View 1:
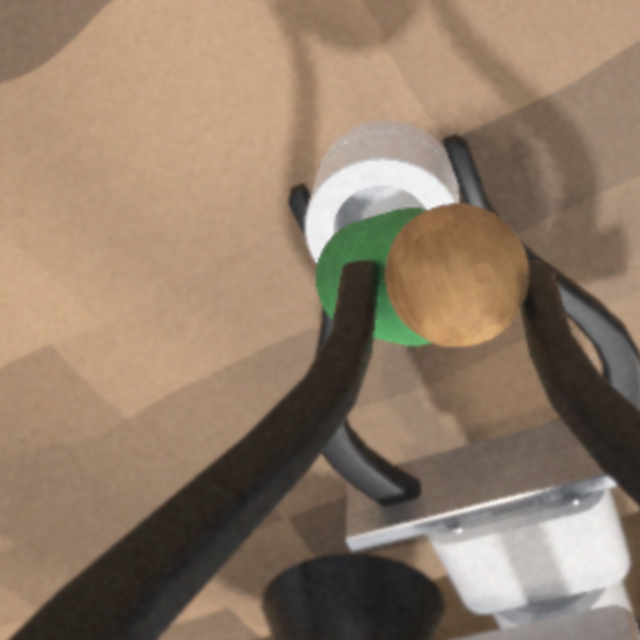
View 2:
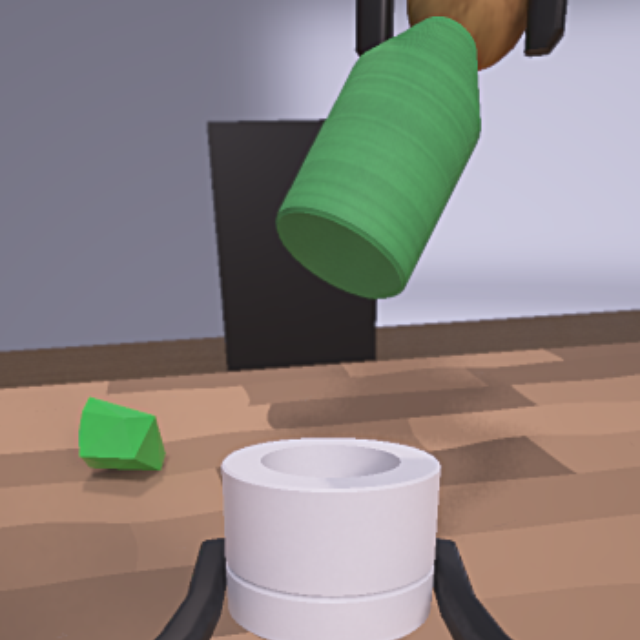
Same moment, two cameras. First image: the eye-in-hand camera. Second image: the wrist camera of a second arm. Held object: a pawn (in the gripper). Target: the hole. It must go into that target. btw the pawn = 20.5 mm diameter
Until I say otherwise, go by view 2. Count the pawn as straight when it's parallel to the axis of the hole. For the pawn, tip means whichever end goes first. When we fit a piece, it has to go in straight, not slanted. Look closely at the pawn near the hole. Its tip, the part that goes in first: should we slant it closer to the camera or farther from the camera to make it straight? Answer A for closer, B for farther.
B
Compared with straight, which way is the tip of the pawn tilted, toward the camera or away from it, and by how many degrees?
Toward the camera, 23.6°
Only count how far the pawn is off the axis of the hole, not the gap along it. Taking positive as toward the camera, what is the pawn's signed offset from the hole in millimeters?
-4.7 mm
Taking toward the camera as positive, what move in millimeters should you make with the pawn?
4.7 mm
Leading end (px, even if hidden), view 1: (372, 277)
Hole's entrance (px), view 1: (383, 231)
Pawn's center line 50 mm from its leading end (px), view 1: (478, 274)
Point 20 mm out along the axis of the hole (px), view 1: (378, 279)
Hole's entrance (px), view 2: (330, 459)
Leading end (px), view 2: (338, 258)
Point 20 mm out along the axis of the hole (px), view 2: (332, 318)
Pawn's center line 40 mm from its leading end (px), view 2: (462, 13)
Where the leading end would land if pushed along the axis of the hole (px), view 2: (336, 452)
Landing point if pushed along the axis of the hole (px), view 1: (379, 210)
